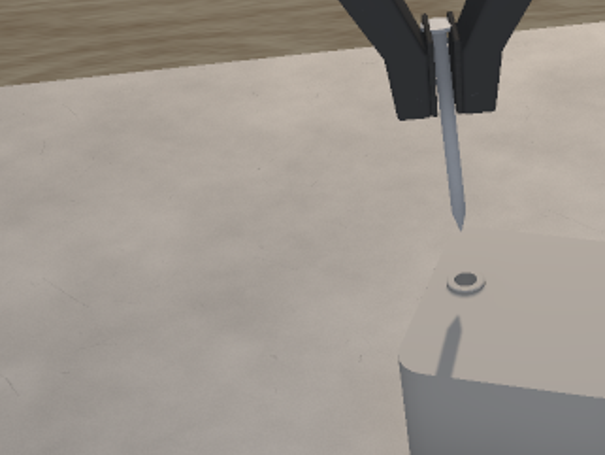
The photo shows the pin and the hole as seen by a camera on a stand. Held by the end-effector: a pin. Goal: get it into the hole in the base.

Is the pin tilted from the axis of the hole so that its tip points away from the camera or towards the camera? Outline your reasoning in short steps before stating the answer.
If it were straight, the pin would be seen about 56° from end-on
It's seen about 61° from end-on
Its upper end leans 61 - 56 = 5° away from the camera, so its tip points towards the camera
Final answer: Towards
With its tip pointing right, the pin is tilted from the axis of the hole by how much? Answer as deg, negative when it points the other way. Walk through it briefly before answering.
Tip at [461, 230]
50 mm back along its center line: [442, 69]
If it were straight, that would be at [451, 75]
The difference has a component of 8.7 px left
At about 3.69 px/mm, that's 8.7 / 3.69 = 2.4 mm
Its upper end leans asin(2.4 / 50) = 3° that way, so its tip points right
Final answer: 3
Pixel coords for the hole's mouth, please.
[465, 279]
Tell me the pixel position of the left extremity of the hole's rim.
[454, 279]
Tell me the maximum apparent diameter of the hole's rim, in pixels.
23 px
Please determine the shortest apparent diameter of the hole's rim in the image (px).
14 px
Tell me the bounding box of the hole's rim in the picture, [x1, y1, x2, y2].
[454, 272, 477, 286]
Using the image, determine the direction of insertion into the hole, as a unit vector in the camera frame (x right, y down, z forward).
[0.01, 0.74, 0.68]
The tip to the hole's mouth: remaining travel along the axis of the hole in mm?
16.4 mm
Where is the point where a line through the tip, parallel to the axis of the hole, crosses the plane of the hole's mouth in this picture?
[463, 273]
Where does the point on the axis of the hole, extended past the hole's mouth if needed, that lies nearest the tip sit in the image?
[463, 235]
